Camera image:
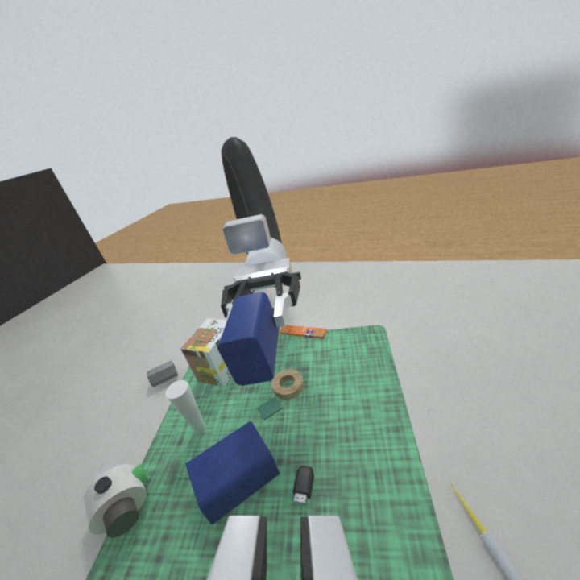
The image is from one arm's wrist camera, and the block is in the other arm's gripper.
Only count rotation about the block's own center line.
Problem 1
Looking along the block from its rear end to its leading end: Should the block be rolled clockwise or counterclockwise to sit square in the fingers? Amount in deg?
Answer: 5° counterclockwise
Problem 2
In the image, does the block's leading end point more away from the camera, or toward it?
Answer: toward
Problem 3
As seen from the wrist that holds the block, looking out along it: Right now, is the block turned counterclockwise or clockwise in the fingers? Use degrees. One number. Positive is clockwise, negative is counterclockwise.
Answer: 5
